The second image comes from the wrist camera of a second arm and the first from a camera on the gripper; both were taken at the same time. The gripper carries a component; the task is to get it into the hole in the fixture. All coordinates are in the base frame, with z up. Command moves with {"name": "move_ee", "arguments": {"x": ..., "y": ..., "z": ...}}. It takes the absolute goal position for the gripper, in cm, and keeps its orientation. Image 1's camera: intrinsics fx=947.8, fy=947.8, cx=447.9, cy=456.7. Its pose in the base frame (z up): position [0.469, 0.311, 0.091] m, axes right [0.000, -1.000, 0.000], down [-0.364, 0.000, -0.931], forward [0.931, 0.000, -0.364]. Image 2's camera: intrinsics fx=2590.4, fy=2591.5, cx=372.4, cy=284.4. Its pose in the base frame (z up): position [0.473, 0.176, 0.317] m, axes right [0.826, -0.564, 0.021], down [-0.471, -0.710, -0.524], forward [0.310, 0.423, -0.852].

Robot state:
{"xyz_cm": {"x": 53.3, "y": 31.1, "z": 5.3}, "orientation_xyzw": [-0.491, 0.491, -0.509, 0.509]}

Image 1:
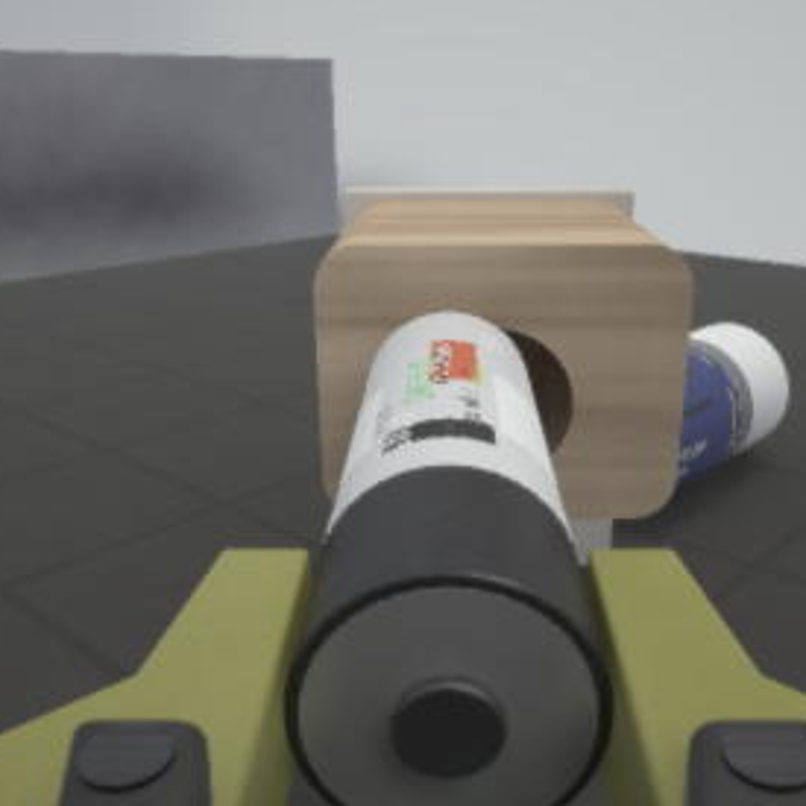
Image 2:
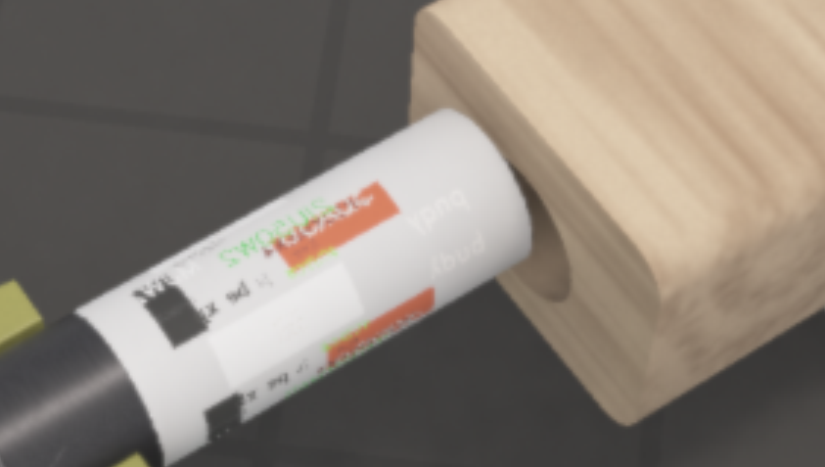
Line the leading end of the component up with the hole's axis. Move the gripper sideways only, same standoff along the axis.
{"name": "move_ee", "arguments": {"x": 53.3, "y": 30.5, "z": 5.0}}
